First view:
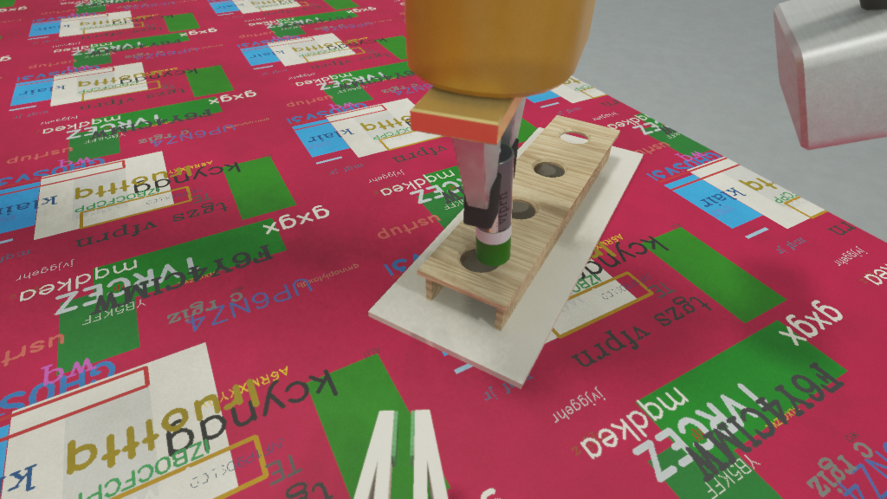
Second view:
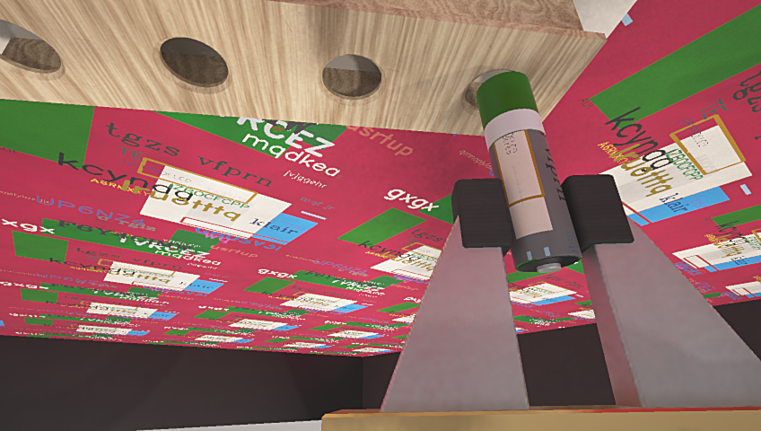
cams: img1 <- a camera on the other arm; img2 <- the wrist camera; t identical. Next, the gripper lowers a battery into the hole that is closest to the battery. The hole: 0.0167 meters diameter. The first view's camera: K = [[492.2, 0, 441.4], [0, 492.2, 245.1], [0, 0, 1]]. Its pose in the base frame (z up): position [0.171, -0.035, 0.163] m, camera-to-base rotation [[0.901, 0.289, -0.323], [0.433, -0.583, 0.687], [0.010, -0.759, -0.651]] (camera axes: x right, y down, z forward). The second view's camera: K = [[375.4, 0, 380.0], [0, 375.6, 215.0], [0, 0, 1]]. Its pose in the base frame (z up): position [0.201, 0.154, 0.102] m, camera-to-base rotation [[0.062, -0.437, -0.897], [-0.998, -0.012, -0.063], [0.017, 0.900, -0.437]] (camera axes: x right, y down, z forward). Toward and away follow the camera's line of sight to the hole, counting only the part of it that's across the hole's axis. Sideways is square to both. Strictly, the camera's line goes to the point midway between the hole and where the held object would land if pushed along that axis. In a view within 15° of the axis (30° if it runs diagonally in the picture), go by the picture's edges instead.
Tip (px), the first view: (493, 254)
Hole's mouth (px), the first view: (479, 257)
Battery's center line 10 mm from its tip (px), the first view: (493, 237)
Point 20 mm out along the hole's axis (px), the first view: (482, 219)
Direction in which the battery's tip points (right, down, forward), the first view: [0.07, 0.73, 0.68]
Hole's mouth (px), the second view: (494, 95)
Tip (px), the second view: (501, 89)
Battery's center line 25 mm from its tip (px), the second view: (522, 168)
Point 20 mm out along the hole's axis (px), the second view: (505, 151)
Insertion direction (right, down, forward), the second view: [-0.02, -0.90, 0.44]
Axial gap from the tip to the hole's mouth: 3.3 mm
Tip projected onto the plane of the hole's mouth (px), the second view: (500, 80)
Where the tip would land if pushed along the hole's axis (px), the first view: (492, 260)

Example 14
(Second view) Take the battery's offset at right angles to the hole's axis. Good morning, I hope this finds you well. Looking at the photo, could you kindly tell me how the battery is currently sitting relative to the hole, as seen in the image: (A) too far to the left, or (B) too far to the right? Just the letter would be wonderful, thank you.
B

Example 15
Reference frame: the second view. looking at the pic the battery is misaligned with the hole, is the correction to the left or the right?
to the left

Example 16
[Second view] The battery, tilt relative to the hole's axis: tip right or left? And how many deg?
2 degrees left

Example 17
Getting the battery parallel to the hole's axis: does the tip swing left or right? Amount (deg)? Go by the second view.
2 degrees right

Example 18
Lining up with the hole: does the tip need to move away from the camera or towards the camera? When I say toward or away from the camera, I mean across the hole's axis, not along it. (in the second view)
Away

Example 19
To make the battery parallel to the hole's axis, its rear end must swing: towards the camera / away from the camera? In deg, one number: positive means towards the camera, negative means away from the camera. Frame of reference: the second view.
5

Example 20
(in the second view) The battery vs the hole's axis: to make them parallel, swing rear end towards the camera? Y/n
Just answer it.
Yes

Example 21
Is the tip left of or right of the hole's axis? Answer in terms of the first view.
Right
